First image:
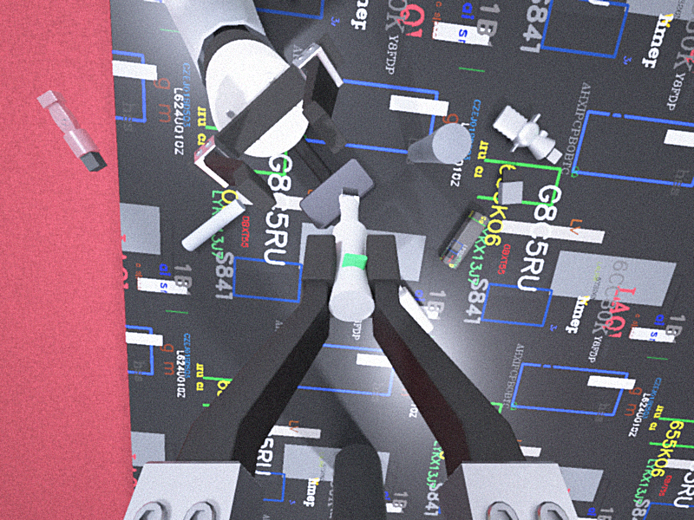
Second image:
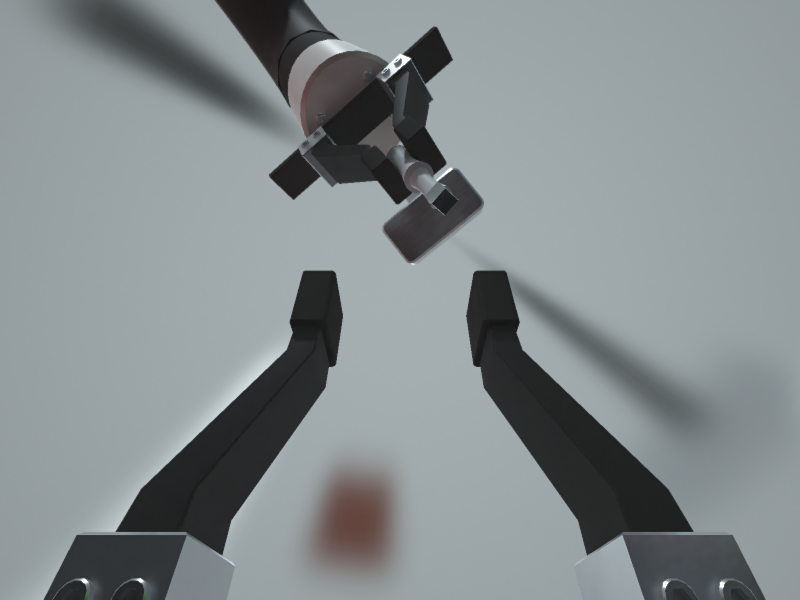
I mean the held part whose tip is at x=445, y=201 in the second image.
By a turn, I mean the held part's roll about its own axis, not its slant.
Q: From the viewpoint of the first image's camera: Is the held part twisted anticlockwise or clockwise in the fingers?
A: Clockwise
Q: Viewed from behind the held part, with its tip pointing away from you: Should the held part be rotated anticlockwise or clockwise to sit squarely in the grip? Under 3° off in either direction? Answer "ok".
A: Anticlockwise
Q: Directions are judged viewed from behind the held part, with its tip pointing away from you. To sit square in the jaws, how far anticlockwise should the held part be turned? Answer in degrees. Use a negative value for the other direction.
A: 11.0
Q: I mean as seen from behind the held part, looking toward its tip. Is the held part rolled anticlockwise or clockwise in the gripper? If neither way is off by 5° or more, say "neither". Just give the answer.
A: Clockwise
